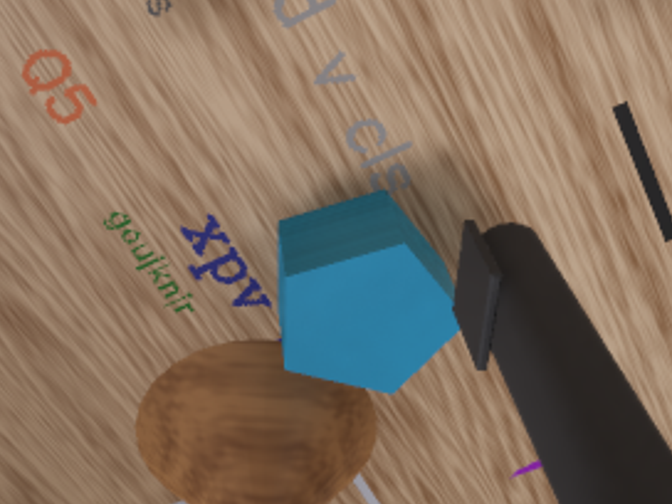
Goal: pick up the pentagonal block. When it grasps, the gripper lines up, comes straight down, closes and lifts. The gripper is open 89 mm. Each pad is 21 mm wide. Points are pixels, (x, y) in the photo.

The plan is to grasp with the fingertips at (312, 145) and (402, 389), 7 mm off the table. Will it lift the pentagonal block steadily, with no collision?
Yes
